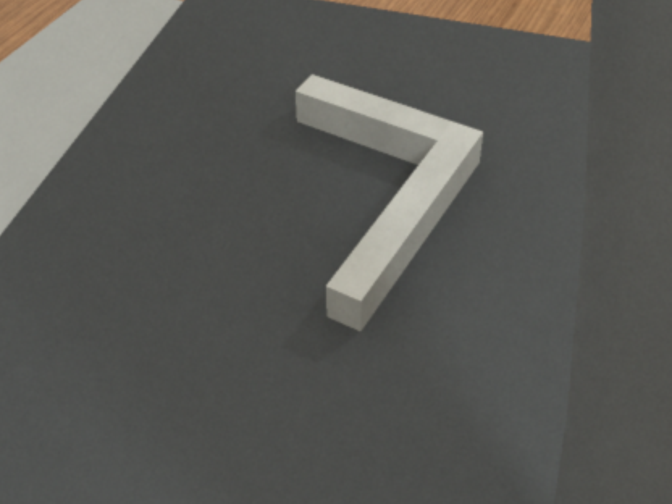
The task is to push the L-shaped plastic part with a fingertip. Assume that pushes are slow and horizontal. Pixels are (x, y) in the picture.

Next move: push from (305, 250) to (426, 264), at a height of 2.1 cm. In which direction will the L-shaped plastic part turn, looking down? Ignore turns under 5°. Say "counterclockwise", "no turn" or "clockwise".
counterclockwise
